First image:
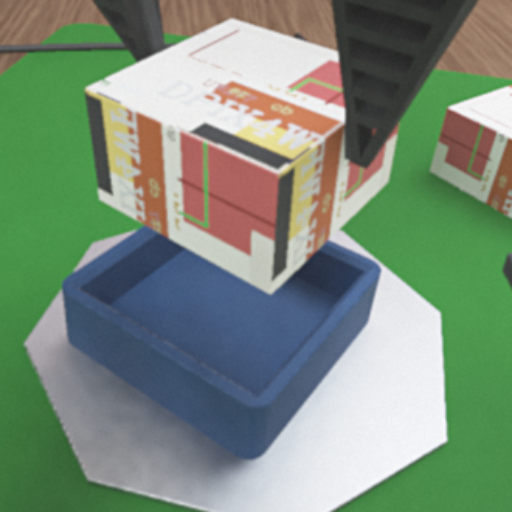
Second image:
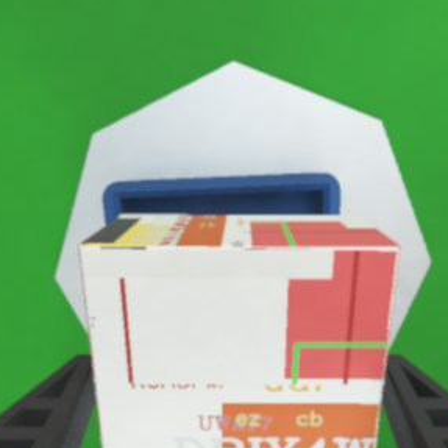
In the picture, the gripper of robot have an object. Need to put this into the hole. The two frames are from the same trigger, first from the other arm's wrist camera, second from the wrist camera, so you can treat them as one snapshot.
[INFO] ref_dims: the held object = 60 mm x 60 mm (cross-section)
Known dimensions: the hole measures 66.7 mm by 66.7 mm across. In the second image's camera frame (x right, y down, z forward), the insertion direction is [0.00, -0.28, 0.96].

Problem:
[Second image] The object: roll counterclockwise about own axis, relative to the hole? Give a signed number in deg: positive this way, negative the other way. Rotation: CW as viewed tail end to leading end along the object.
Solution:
-2.5

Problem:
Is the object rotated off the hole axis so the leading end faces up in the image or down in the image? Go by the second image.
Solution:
up

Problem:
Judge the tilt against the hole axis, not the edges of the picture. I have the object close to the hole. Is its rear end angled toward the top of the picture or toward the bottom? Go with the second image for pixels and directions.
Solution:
Bottom

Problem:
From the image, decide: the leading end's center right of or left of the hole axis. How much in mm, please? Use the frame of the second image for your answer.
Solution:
right, 4.6 mm

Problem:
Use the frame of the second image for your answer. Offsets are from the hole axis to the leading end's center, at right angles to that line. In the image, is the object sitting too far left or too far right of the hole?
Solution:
Right
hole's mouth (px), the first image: [227, 274]
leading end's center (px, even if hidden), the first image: [246, 192]
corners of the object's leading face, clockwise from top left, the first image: [103, 201], [230, 120], [384, 184], [269, 293]
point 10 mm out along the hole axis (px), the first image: [229, 250]
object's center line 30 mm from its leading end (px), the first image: [249, 101]
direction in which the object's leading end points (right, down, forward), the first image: [-0.01, 0.80, 0.61]
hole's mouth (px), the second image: [226, 294]
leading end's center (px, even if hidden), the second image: [239, 324]
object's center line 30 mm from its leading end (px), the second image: [238, 375]
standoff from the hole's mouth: 34.2 mm
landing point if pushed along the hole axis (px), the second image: [239, 294]
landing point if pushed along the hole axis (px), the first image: [238, 281]
